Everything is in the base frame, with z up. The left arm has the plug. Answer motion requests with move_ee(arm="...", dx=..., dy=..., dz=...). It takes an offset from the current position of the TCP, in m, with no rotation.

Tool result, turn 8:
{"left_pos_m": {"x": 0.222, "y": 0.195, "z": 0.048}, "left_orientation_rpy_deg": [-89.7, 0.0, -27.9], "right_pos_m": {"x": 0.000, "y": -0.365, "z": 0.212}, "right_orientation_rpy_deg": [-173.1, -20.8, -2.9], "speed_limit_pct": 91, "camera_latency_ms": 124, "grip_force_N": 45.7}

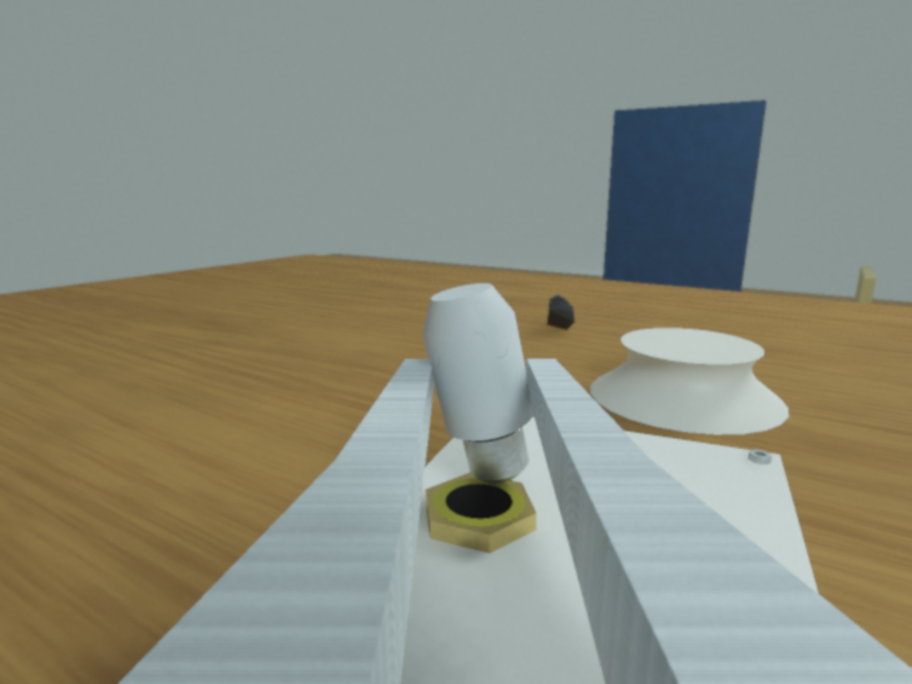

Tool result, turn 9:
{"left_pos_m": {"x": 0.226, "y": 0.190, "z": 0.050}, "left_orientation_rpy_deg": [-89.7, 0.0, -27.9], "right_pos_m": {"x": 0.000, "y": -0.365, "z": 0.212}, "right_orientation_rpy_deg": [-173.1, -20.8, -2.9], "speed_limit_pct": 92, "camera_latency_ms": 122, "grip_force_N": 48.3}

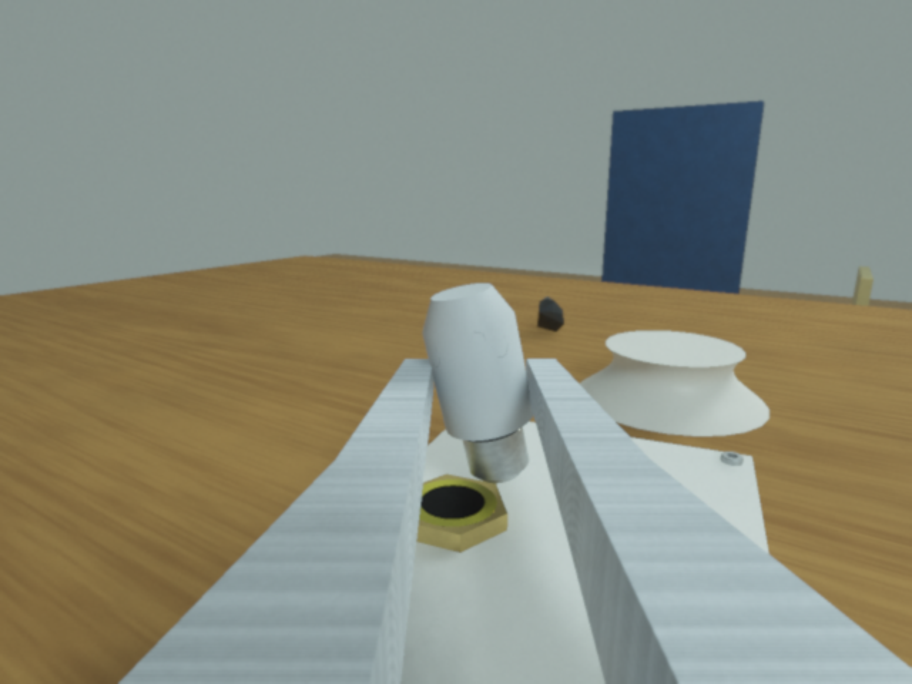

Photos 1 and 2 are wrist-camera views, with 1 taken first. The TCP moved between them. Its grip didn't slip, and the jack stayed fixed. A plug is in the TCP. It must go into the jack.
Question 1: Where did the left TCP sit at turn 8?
{"x": 0.222, "y": 0.195, "z": 0.048}
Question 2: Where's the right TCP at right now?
{"x": 0.000, "y": -0.365, "z": 0.212}
